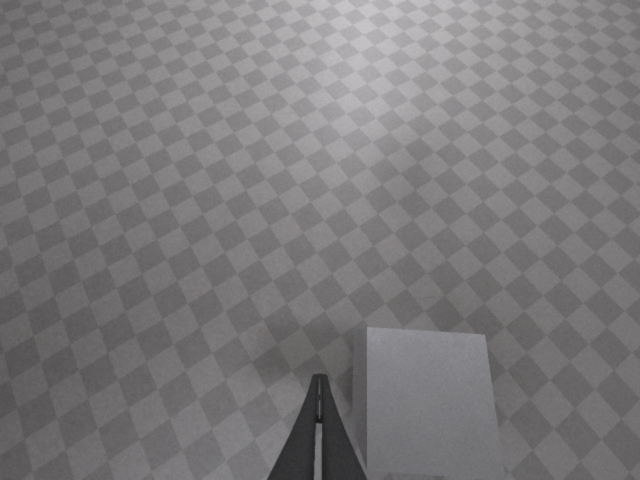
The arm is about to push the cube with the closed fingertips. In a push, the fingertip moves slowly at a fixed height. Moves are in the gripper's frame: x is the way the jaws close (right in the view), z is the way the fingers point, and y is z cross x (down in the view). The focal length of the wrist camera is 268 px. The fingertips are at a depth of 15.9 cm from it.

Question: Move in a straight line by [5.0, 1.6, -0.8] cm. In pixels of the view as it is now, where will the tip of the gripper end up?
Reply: [406, 413]

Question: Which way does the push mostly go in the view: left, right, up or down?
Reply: right

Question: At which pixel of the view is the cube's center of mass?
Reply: [410, 386]

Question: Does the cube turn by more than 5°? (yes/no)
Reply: yes

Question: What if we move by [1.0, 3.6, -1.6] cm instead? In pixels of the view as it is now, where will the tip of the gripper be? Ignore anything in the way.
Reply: [336, 457]

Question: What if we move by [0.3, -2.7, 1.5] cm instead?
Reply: [325, 323]
